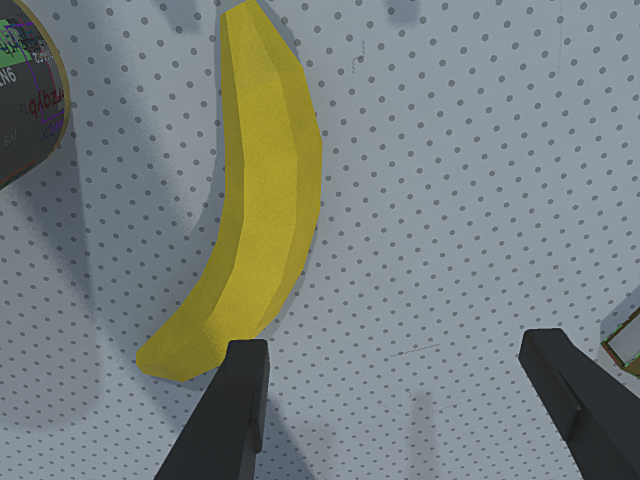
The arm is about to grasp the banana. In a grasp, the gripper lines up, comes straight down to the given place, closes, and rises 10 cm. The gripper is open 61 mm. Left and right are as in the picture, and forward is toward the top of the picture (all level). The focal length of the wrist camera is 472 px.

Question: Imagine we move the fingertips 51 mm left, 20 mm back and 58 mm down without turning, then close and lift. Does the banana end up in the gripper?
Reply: No.
